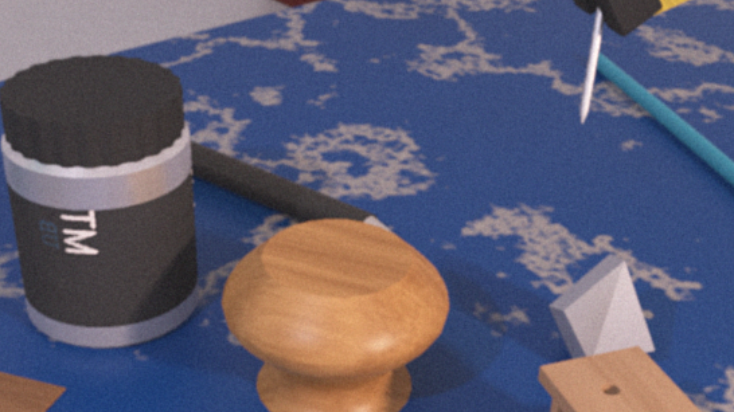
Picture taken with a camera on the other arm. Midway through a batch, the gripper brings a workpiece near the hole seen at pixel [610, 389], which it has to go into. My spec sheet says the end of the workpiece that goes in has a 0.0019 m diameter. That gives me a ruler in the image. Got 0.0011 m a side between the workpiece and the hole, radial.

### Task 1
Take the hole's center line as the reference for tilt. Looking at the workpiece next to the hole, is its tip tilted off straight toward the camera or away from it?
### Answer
Its tip is tilted off toward the camera.
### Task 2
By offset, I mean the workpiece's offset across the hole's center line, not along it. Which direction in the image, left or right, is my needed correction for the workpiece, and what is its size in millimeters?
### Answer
Right, 16 mm
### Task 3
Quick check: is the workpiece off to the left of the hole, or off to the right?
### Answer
It's off to the left.
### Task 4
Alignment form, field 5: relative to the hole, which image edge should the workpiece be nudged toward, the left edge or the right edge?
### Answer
Right edge
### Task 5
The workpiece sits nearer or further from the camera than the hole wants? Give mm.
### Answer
Further, 24 mm.
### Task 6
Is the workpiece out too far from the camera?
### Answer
Yes
